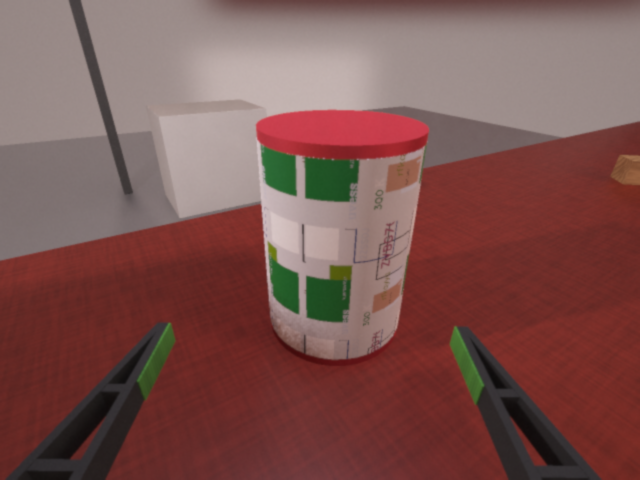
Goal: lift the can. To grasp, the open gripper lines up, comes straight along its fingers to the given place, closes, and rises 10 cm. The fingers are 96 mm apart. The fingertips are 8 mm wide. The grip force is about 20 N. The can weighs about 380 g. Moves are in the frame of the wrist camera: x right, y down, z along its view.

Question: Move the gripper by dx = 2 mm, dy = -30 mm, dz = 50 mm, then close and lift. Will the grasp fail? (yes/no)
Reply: no
